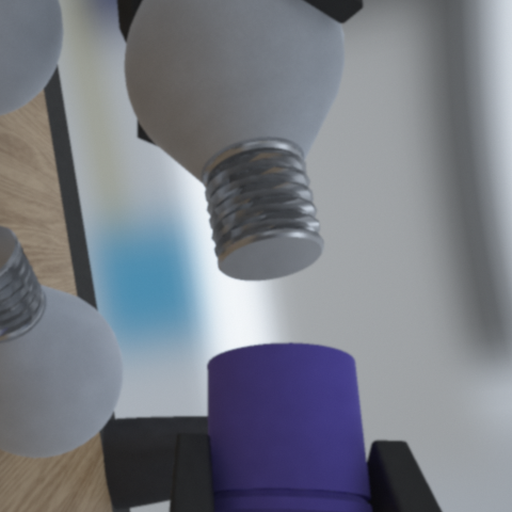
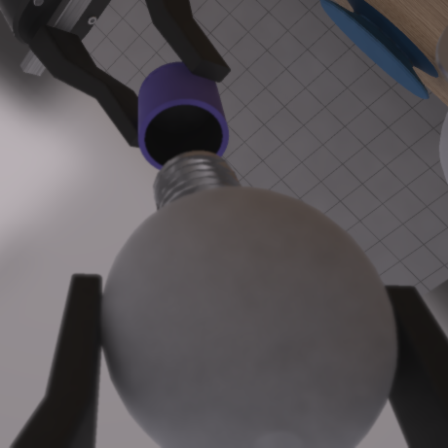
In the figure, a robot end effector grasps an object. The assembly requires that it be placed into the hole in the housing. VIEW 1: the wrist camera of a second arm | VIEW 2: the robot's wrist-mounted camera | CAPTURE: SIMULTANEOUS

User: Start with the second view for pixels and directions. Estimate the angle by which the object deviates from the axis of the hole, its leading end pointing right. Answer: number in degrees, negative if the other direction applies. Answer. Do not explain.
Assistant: -5
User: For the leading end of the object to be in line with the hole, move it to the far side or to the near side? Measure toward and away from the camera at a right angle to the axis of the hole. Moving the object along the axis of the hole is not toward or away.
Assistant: Near side
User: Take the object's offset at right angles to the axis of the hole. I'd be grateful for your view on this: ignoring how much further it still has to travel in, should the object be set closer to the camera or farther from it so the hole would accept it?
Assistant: closer
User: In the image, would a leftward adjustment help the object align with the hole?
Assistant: Yes
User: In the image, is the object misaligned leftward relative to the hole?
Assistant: No
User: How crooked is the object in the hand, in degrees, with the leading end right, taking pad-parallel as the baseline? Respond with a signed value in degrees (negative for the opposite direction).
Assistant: -4
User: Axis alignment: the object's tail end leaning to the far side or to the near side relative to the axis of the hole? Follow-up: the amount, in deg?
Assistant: 6 deg to the near side
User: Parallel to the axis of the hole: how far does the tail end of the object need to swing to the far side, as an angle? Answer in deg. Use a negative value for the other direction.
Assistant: 6
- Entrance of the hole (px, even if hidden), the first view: [279, 366]
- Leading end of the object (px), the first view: [270, 260]
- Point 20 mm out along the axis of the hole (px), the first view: [274, 281]
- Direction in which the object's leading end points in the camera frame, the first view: [0.08, 0.91, -0.41]
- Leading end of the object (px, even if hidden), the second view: [194, 186]
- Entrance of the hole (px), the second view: [183, 138]
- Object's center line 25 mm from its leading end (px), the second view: [209, 231]
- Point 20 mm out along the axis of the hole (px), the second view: [187, 171]
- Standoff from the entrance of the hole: 26 mm
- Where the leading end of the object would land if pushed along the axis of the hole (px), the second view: [188, 141]
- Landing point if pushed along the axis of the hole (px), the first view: [276, 368]
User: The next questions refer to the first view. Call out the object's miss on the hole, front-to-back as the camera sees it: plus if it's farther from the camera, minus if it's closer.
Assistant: +2 mm
